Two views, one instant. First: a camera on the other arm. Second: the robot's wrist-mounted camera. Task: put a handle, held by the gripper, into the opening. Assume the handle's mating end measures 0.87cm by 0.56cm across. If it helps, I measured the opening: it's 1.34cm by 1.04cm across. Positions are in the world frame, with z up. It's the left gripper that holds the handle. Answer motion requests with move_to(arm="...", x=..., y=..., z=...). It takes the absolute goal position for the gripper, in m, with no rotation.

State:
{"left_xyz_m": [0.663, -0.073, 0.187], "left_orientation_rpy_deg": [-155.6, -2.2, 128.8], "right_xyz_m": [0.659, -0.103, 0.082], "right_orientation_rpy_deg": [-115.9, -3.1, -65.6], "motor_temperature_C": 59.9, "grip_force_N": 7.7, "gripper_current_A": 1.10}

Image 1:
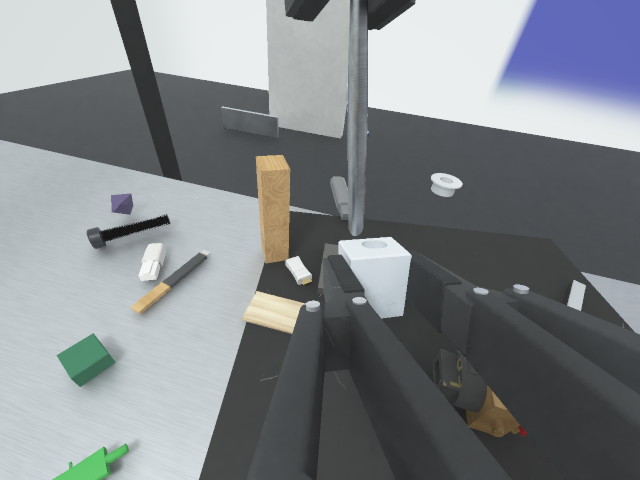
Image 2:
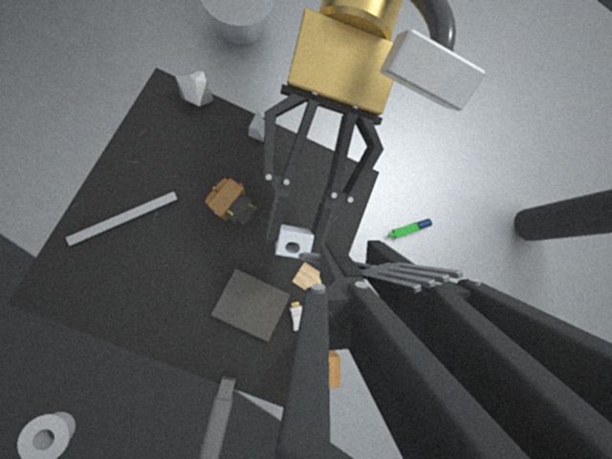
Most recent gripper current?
1.10 A

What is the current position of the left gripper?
[0.663, -0.073, 0.187]

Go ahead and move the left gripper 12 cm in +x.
move_to(arm="left", x=0.783, y=-0.073, z=0.187)
